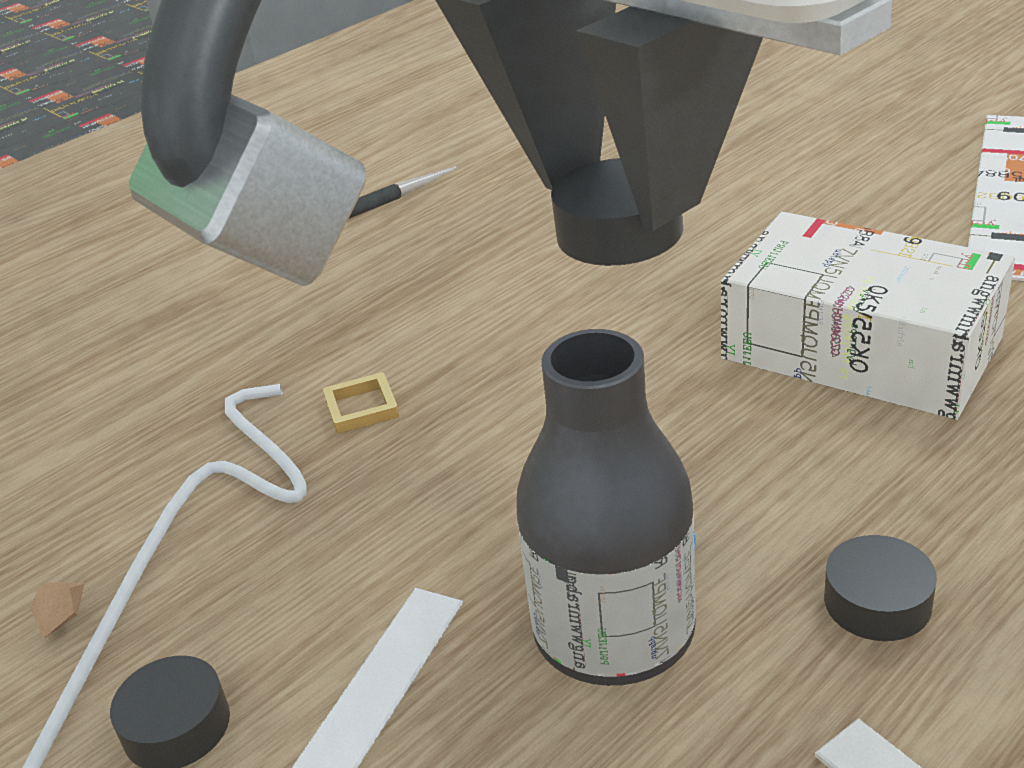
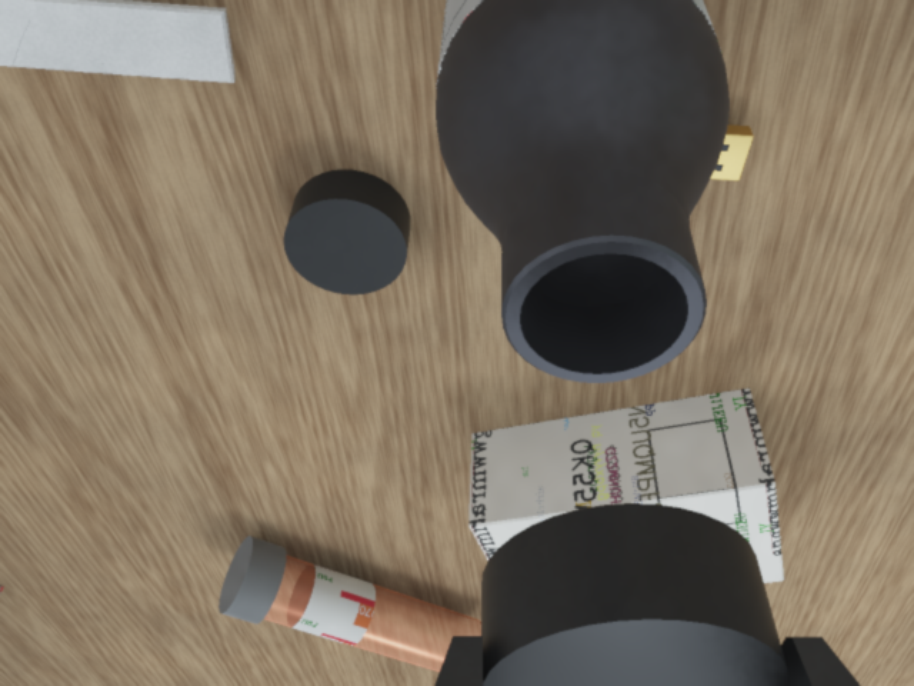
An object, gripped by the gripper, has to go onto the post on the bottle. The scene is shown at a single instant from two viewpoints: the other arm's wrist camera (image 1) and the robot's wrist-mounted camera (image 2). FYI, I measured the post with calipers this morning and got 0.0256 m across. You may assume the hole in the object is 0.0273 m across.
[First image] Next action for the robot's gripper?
Shift the object 9 mm left and 9 mm closer to the camera. Then push it straight on.
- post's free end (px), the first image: (592, 356)
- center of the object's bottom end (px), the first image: (619, 233)
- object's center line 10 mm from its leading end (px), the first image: (616, 196)
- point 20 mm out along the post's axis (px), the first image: (586, 288)
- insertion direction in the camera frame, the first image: [0.10, 0.80, 0.59]
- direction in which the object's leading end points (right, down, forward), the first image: [0.14, 0.80, 0.58]
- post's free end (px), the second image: (603, 318)
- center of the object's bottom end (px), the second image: (617, 580)
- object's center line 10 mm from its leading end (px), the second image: (629, 669)
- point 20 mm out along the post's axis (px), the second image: (618, 445)
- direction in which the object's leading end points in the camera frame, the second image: [0.01, -0.69, 0.72]
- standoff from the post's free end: 29 mm
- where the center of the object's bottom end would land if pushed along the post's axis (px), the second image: (597, 382)
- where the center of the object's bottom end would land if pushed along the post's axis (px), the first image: (625, 334)
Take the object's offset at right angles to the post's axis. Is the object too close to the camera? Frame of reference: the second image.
No.
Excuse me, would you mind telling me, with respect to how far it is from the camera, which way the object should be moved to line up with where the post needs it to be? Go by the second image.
Nearer the camera
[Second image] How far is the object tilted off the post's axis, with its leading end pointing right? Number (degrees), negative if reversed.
-2
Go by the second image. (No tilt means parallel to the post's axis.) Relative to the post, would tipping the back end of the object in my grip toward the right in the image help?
No
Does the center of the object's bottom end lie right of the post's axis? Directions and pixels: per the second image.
no
